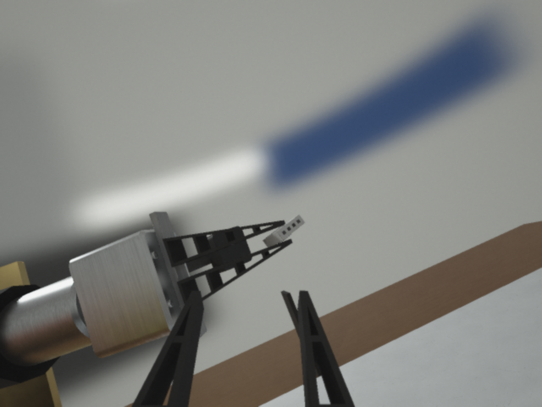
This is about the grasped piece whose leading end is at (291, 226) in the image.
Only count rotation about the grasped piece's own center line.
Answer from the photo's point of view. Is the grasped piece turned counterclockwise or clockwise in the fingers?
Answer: Counterclockwise

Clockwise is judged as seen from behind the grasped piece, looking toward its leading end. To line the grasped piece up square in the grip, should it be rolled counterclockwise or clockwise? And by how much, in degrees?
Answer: Counterclockwise, 16 degrees
